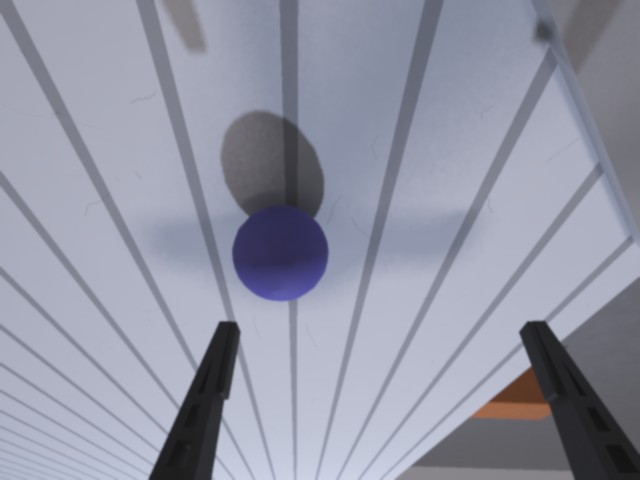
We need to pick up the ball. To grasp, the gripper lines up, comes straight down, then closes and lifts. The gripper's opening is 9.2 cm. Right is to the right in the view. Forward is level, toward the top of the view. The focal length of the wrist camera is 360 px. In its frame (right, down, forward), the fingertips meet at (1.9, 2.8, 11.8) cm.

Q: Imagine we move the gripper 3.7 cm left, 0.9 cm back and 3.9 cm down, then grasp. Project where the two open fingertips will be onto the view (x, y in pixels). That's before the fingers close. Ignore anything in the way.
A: (171, 251) and (389, 249)

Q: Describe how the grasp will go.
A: It's held firmly, and lifts cleanly.

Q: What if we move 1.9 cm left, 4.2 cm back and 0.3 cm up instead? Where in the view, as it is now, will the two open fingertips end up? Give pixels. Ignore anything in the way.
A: (209, 381) and (434, 382)

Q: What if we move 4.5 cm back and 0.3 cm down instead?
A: (257, 369) and (474, 370)

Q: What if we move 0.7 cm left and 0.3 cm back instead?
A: (219, 330) and (495, 330)

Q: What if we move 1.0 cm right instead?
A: (269, 326) and (552, 326)

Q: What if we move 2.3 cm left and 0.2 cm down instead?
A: (171, 320) and (449, 320)

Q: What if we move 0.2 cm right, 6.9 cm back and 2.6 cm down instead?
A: (274, 344) and (452, 345)

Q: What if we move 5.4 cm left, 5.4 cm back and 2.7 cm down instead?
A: (157, 328) and (344, 328)

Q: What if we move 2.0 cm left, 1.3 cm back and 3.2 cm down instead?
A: (208, 270) and (431, 269)
